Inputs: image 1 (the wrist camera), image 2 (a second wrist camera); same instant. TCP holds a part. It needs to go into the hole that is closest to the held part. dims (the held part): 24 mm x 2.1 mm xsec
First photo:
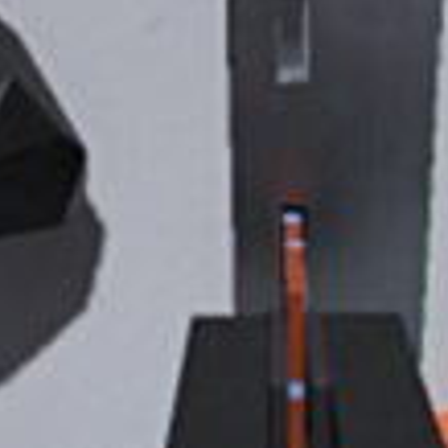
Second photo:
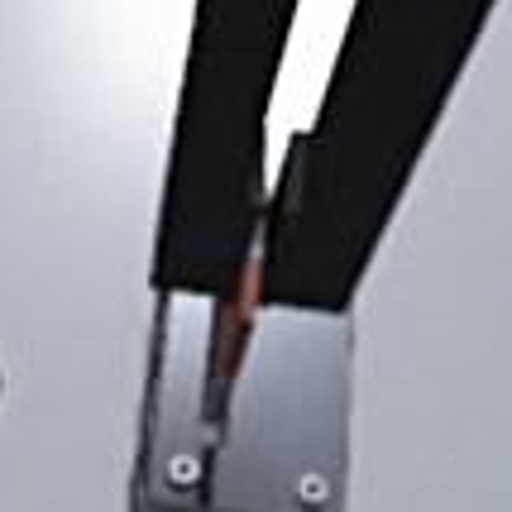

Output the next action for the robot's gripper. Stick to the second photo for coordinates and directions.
It's lined up and straight, so push it straight in.
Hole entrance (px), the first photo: (292, 288)
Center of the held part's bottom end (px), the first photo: (291, 292)
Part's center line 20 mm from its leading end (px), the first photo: (293, 342)
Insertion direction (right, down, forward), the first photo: [0.04, -0.42, 0.91]
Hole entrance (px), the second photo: (219, 369)
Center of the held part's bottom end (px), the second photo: (220, 358)
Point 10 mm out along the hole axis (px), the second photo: (228, 338)
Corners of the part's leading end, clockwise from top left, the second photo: (220, 291), (233, 293), (220, 428), (206, 426)
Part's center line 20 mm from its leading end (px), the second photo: (240, 290)
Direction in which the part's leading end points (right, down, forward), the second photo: [0.01, 0.45, 0.89]
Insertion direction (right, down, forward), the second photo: [0.00, 0.45, 0.89]
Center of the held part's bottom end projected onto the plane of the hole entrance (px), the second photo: (217, 366)
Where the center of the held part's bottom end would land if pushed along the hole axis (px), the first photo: (291, 286)
